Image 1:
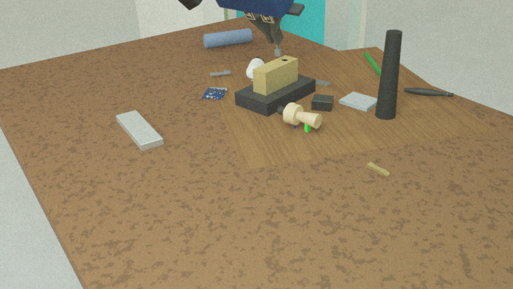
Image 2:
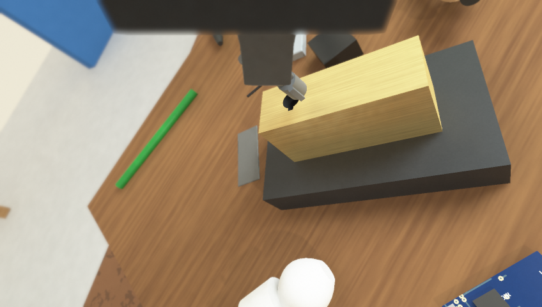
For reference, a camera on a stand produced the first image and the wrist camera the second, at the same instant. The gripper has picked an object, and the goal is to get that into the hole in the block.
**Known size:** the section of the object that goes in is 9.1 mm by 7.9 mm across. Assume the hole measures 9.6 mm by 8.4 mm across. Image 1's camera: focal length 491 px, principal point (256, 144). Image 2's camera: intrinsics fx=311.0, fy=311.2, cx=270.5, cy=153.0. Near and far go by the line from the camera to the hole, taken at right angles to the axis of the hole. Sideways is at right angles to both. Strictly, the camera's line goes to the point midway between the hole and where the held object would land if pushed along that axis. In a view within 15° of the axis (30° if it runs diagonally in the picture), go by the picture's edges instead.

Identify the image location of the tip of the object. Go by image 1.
(279, 55)
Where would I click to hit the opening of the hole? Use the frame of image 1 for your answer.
(284, 60)
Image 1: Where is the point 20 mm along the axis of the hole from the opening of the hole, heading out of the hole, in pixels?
(284, 46)
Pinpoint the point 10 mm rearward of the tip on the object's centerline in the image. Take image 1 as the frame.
(278, 48)
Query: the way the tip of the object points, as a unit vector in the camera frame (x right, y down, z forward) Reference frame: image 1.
[0.16, 0.91, 0.38]
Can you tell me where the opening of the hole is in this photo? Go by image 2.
(291, 99)
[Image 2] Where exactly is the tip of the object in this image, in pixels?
(298, 90)
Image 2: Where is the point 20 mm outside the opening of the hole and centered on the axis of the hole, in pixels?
(265, 72)
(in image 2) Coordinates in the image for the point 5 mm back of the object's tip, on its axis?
(292, 85)
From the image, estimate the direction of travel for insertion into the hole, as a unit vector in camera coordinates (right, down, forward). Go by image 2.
[0.55, 0.41, 0.73]
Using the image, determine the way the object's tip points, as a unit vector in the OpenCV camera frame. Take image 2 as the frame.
[0.56, 0.24, 0.79]
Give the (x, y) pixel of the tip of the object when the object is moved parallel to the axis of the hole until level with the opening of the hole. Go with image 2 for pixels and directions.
(307, 101)
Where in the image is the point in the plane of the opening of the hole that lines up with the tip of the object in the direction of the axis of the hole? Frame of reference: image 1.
(279, 61)
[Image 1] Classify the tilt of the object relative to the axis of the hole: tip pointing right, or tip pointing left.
right
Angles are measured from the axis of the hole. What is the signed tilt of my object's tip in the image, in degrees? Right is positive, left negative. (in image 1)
7.7°
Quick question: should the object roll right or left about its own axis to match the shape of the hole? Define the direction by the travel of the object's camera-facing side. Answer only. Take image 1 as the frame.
left
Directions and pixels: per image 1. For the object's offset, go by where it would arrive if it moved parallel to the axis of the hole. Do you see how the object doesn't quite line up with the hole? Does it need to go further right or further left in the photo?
It needs to go further right.
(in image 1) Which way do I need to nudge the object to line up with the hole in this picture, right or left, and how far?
Right, 8.0 mm
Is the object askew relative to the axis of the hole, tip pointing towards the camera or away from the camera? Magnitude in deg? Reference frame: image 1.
7.1° towards
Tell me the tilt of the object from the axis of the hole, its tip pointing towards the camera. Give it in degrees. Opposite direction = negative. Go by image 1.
+7.1
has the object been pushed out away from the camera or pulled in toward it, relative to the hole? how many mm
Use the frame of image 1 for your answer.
pulled in toward the camera, 3.8 mm
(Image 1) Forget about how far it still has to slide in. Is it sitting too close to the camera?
Yes
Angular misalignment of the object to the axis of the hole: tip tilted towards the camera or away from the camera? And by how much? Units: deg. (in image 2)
8.5° away
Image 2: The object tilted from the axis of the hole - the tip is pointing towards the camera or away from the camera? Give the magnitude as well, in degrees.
8.5° away
